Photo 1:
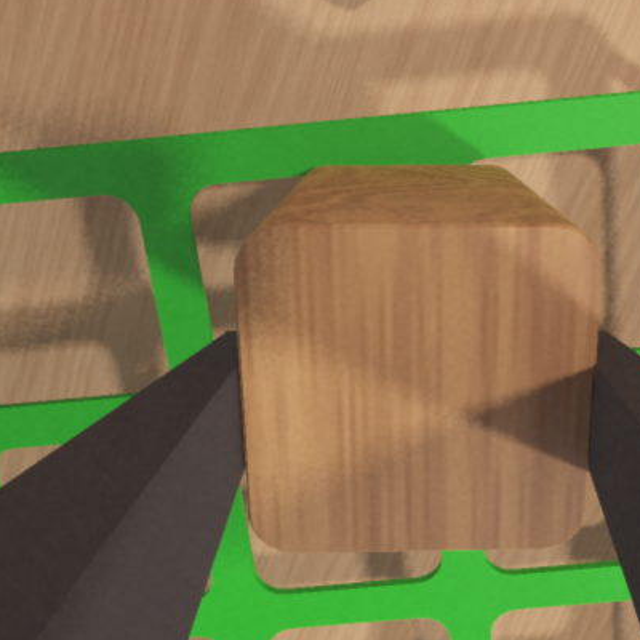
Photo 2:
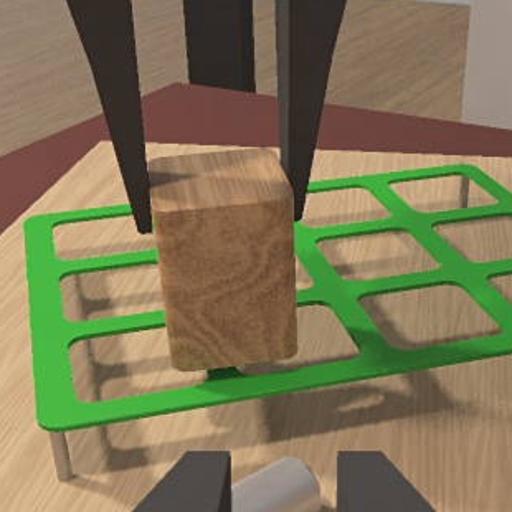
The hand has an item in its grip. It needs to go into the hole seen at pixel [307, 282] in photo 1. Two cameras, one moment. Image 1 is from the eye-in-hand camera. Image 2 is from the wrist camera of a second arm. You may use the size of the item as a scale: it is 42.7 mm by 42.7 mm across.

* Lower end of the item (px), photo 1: (409, 272)
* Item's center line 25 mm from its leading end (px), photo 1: (412, 312)
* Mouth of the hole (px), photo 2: (287, 335)
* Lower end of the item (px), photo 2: (229, 332)
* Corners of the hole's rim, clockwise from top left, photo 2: (214, 315), (327, 298), (367, 356), (241, 378)
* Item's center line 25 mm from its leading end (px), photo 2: (224, 269)
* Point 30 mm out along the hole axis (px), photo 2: (285, 259)
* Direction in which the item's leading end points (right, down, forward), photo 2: [0.03, 0.83, 0.56]
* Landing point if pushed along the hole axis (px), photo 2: (230, 347)
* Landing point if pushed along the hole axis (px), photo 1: (409, 263)
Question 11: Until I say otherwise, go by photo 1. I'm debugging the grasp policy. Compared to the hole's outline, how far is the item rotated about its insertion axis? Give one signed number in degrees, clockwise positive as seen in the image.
5°
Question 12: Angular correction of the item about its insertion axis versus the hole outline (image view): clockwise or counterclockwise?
counterclockwise
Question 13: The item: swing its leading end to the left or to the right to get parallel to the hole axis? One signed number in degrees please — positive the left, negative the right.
-1
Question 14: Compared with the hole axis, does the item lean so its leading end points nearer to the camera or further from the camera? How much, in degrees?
2° further
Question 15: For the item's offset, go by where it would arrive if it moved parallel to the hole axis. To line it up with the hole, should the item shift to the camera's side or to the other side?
the other side
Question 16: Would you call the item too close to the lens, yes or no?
Yes
